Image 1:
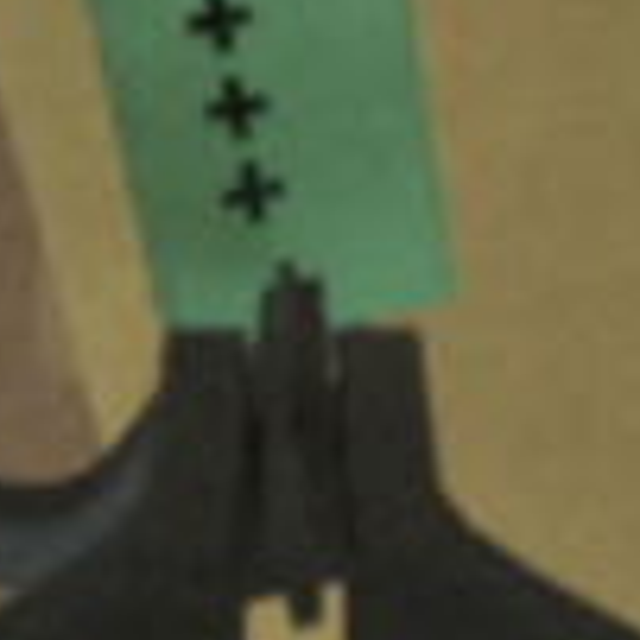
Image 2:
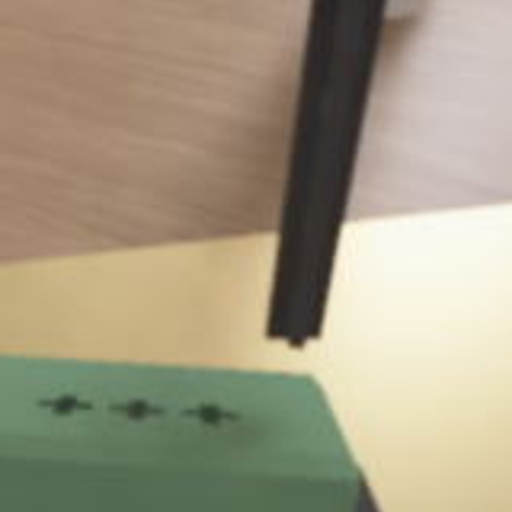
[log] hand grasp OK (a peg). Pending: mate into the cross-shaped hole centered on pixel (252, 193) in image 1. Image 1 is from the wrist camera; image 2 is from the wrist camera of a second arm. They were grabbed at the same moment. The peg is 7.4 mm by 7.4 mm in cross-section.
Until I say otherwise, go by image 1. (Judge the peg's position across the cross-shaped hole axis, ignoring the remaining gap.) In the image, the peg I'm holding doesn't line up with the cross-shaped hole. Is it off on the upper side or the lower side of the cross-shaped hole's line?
lower
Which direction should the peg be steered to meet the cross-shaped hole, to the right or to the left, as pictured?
It should be steered to the left.
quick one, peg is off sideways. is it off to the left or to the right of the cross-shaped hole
to the right
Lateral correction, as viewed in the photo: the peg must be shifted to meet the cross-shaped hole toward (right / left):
Left
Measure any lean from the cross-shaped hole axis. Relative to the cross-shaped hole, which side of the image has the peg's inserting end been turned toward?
Right
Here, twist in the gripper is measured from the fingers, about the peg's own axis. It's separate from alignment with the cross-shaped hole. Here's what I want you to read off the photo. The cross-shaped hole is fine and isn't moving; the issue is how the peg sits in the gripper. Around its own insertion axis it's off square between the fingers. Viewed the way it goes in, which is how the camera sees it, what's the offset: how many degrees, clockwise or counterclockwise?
14 degrees counterclockwise
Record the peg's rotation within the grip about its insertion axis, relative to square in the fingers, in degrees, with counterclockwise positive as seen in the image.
+14°
